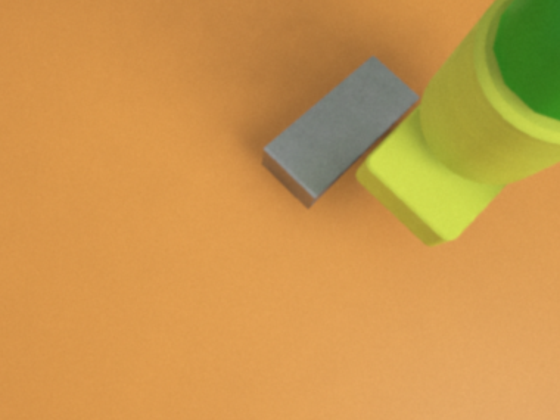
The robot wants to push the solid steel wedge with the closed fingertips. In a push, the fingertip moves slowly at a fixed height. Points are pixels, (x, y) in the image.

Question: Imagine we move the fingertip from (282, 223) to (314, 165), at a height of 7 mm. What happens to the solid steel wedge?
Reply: It slides along with almost no turn.
